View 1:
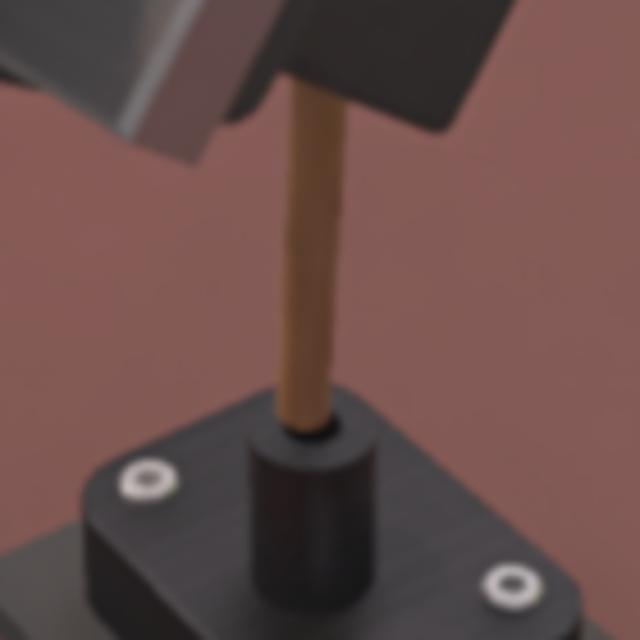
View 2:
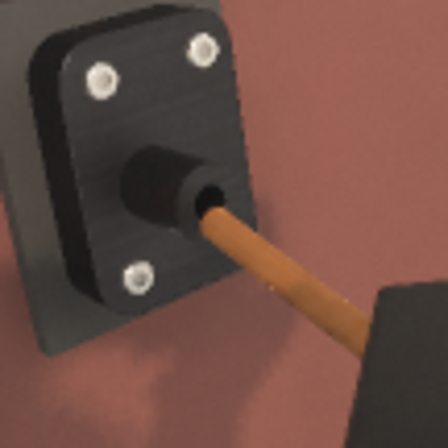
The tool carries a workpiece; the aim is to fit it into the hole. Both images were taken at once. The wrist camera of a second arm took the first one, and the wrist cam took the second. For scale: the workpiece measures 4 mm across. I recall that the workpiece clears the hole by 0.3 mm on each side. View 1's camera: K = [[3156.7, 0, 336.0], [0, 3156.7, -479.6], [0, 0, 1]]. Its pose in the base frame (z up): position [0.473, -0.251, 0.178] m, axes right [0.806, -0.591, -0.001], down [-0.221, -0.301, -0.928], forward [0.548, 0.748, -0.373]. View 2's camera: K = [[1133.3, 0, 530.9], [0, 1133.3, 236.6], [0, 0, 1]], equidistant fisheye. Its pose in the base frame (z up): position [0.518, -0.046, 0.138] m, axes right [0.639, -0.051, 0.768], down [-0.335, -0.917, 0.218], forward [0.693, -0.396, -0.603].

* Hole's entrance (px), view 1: (312, 426)
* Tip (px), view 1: (302, 407)
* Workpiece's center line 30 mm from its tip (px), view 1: (319, 112)
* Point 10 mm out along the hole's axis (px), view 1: (312, 315)
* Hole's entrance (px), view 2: (209, 203)
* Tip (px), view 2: (214, 223)
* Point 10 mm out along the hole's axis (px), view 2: (258, 220)
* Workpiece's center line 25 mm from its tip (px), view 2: (341, 320)
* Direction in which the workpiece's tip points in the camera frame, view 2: [-0.71, -0.41, 0.57]
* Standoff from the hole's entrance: 3 mm
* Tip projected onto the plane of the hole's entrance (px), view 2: (199, 217)
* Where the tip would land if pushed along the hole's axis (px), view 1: (303, 443)

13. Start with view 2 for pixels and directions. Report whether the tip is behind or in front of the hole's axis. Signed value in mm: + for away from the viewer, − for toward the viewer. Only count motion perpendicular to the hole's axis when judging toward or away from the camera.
-1

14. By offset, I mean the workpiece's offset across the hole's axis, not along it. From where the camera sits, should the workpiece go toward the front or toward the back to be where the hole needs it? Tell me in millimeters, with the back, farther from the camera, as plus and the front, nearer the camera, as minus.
+1 mm

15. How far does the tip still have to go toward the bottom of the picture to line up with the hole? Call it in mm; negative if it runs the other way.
-2

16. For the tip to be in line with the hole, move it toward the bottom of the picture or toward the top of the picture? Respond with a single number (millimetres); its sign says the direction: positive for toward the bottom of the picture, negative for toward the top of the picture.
-2

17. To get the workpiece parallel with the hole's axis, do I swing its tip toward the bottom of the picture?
Yes

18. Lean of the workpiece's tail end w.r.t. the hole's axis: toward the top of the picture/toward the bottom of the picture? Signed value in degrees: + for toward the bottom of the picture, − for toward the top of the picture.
12
